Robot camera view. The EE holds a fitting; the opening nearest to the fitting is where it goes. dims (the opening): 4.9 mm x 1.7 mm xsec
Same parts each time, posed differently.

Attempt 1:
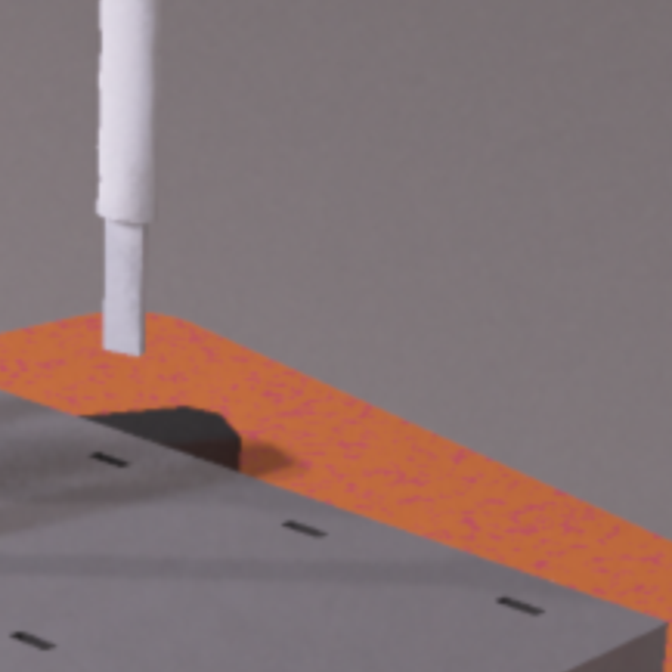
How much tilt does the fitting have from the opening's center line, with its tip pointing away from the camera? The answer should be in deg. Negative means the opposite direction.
0

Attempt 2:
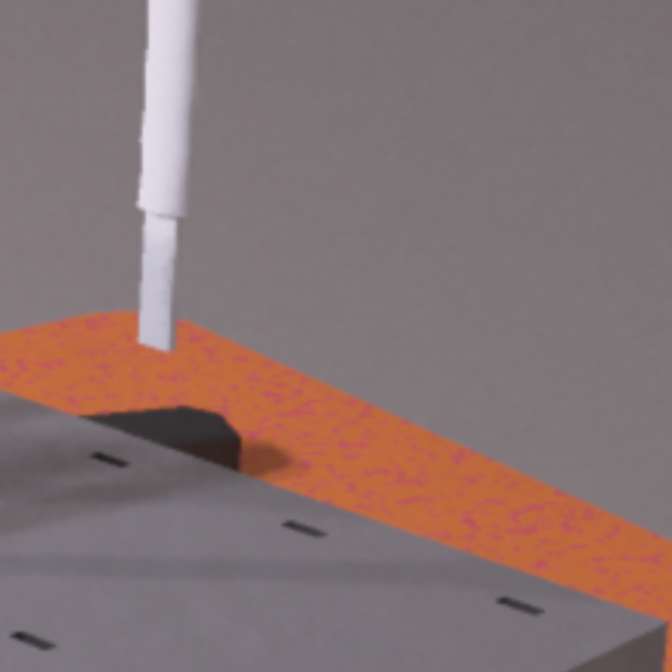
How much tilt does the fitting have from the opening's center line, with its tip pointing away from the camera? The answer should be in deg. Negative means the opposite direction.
-3

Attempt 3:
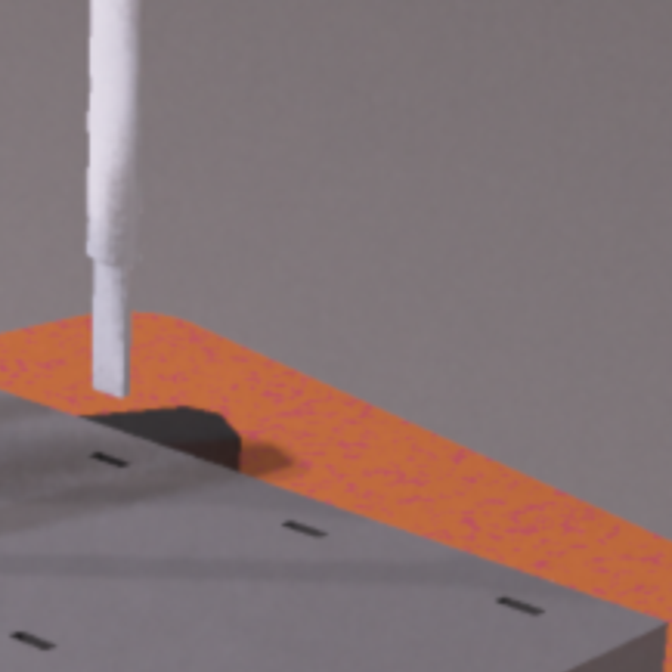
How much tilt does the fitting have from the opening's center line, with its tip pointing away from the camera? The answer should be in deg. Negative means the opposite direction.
0

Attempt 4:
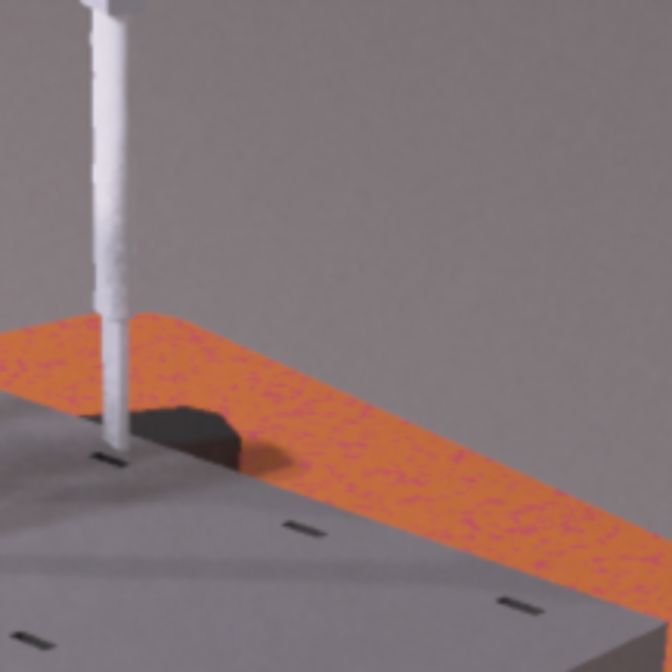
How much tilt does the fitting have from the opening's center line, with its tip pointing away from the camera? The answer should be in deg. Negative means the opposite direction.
-2
